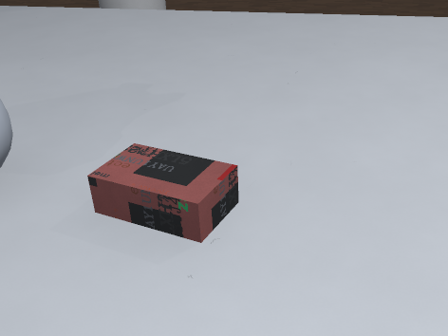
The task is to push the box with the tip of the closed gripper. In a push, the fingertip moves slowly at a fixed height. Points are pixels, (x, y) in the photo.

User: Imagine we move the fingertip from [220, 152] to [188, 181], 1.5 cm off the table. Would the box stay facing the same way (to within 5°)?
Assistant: No.
